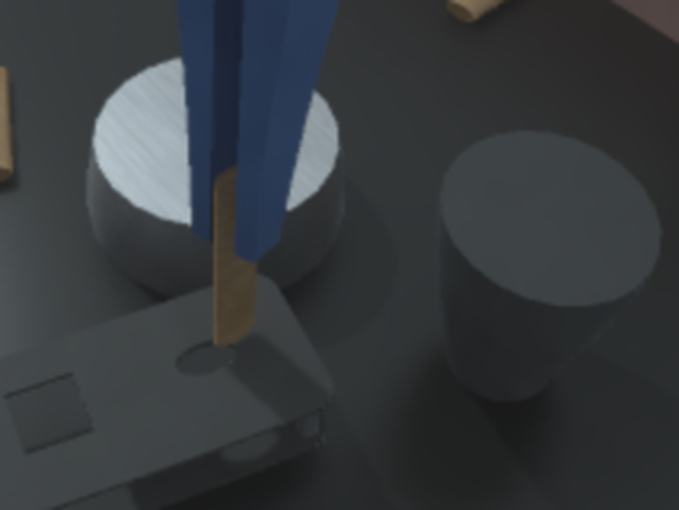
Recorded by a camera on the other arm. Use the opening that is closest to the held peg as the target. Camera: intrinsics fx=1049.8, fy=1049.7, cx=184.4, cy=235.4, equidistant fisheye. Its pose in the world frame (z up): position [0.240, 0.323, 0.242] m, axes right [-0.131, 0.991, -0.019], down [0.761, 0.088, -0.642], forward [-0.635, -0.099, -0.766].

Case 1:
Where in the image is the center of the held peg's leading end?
(234, 329)

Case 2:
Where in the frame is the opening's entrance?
(206, 357)

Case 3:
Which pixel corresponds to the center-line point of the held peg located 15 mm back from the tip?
(235, 288)

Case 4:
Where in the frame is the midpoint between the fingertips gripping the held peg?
(234, 241)

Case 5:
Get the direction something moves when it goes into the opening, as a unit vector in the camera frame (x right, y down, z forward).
[0.02, 0.64, 0.77]

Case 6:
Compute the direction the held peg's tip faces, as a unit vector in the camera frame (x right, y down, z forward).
[0.02, 0.73, 0.69]

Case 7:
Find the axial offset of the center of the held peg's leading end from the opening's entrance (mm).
5

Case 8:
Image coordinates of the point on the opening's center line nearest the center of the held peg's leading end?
(206, 346)

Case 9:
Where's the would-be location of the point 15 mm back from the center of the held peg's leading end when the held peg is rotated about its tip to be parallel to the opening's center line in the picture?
(235, 293)

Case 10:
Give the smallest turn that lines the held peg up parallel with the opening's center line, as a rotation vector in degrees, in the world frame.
[-1, 6, 0]

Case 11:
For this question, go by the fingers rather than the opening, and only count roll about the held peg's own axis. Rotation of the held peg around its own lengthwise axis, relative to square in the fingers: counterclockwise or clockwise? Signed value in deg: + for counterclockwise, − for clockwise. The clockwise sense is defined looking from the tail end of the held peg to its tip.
-7

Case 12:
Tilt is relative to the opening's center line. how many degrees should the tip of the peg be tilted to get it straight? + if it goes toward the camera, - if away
-7°

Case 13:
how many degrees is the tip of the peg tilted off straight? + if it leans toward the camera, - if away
+7°

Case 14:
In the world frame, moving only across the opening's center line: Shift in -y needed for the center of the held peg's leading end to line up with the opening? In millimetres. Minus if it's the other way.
6

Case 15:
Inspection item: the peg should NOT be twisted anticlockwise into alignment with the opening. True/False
True

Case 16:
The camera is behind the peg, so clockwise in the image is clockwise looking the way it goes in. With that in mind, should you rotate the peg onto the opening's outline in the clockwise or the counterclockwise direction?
Rotate it in the clockwise direction.

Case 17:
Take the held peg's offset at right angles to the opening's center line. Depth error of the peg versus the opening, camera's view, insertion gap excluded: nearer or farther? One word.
farther

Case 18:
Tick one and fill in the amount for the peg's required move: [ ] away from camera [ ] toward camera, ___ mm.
Toward camera, 5 mm

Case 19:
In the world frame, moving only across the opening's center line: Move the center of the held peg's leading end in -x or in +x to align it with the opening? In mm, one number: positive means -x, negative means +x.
-6

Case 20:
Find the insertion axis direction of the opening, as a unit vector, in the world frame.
[0.00, 0.00, -1.00]

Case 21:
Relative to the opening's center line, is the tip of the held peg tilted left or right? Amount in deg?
0°

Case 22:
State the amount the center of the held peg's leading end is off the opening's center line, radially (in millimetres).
9
